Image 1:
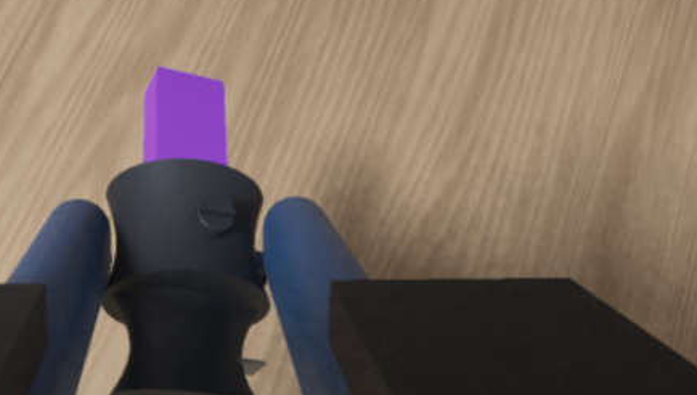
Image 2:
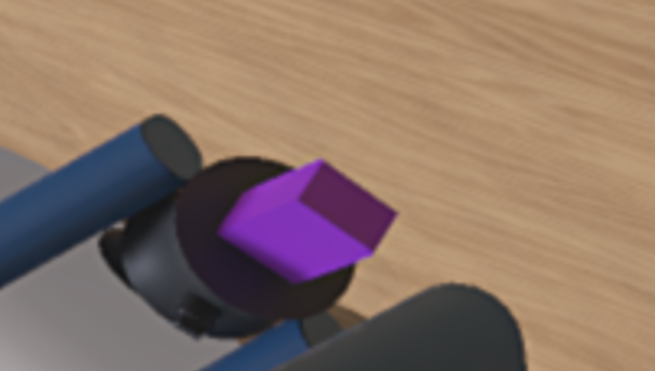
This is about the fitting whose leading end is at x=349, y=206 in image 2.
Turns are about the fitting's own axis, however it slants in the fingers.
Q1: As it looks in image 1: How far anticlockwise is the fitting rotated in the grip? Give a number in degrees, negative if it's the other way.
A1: -20
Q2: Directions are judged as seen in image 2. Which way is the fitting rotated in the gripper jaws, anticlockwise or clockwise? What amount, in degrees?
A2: 20 degrees anticlockwise
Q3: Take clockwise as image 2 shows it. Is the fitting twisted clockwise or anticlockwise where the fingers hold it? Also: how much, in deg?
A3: 20 degrees anticlockwise
